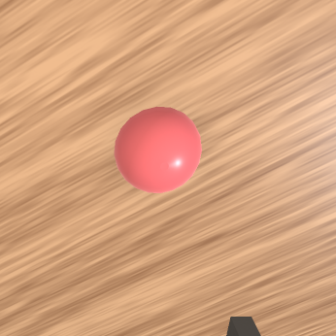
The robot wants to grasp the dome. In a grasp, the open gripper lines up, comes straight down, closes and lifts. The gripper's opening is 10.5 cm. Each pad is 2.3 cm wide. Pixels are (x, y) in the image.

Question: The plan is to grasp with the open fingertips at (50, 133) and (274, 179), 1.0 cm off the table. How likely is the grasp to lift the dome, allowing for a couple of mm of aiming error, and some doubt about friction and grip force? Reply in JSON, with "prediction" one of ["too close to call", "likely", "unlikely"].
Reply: {"prediction": "too close to call"}
